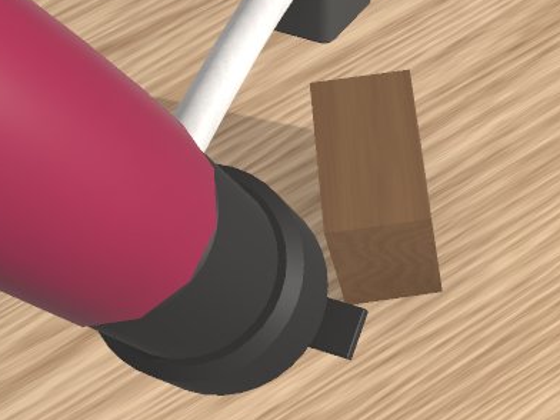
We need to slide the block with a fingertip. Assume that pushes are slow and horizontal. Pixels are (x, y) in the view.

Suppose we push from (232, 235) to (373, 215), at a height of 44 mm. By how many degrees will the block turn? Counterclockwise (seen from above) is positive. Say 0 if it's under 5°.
26
